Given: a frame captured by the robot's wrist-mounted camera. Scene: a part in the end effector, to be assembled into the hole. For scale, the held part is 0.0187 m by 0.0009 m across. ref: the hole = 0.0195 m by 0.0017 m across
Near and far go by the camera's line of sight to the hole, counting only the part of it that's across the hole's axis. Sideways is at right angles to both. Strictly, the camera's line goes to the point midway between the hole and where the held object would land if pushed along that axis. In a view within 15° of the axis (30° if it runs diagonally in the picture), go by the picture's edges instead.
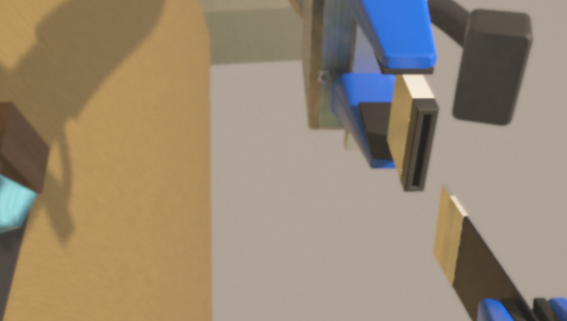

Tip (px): (439, 220)
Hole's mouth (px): (421, 153)
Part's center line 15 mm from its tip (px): (471, 271)
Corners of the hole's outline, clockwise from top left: (423, 115), (431, 115), (418, 187), (411, 187)
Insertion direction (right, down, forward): [-0.03, -0.57, 0.82]
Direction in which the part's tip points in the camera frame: [-0.18, -0.55, 0.81]
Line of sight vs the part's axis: 47°
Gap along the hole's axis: 16.9 mm
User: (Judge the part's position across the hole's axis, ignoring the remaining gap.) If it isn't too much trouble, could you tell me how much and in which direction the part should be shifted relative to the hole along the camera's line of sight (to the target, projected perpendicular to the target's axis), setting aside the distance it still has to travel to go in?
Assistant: 5.2 mm toward the camera
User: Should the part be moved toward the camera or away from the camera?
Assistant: toward the camera
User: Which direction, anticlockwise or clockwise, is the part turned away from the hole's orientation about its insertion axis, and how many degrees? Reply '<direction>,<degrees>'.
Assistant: anticlockwise,4
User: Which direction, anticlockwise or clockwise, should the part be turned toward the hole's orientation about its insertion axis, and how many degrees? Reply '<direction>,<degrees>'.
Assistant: clockwise,4
